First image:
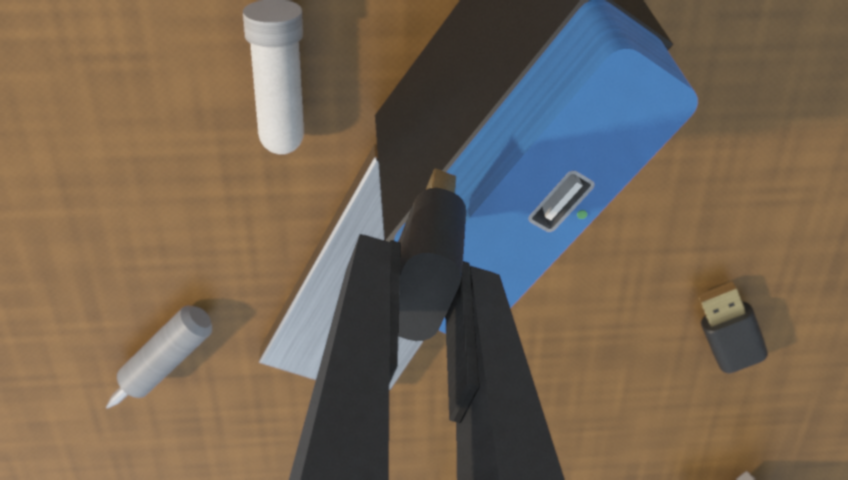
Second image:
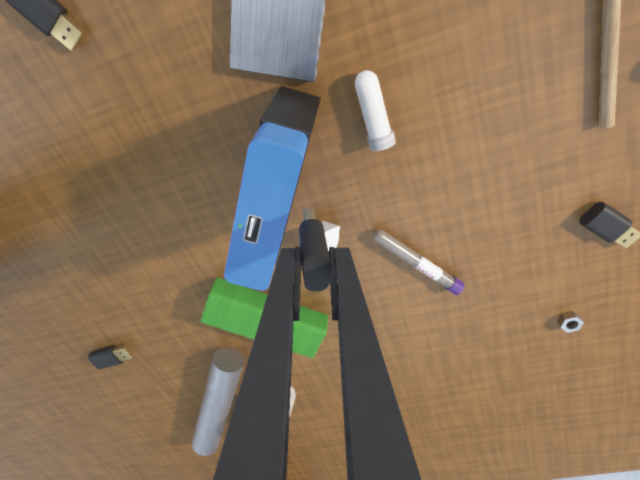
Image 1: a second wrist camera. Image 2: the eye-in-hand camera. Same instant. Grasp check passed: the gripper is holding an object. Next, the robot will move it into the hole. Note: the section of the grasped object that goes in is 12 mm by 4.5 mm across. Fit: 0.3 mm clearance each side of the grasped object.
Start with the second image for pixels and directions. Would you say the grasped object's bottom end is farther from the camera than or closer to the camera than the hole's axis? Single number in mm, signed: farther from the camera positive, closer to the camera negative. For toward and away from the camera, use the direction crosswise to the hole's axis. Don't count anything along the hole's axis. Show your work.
The second image: tip at x=308, y=220, hole at x=252, y=229
The first image: tip at x=435, y=197, hole at x=561, y=201
Let g be the gap along the axis, d the offset away from the second image's camera, and s the offset to the right in the second image
s ≈ 21.4 mm
In the second image it looks -11.8 mm out along the axis: 0.55 g + 0.83 d - 0.09 s = -11.8
In the first image it looks -8.5 mm out along the axis: 0.6 g - 0.44 d - 0.67 s = -8.5
Solving: g = 0.7 mm, d = -12.3 mm
=> -12.3
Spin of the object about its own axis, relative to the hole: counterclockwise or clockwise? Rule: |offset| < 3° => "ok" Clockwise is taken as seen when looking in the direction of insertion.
Counterclockwise
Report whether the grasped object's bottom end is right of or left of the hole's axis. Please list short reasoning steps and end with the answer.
Tip at x=308, y=220, hole at x=252, y=229
Gap along the axis ≈ 0.8 mm
Pushed straight in, it lands at x=308, y=219
Its miss has a component of 51.2 px right
Scale that way ≈ 2.39 px/mm
Offset = 51.2 / 2.39 = 21.4 mm
=> Right
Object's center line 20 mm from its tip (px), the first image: x=427, y=252
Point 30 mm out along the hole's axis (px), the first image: x=595, y=301
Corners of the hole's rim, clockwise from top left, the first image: x=572, y=172, x=592, y=184, x=550, y=230, x=530, y=218
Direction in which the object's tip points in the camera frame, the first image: [0.06, -0.50, 0.86]
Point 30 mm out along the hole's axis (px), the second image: x=236, y=271
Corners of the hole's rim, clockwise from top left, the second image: x=249, y=215, x=261, y=218, x=255, y=242, x=244, y=239
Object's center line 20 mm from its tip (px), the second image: x=313, y=249
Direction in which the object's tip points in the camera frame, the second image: [-0.11, -0.57, 0.81]
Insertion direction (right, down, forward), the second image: [0.07, -0.53, 0.84]
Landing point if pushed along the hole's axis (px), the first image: x=434, y=195
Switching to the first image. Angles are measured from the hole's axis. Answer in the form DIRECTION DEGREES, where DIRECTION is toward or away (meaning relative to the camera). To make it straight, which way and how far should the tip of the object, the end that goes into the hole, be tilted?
toward 8
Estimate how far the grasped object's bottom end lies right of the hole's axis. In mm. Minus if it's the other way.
-23.2
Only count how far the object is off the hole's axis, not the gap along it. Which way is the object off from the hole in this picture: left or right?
left
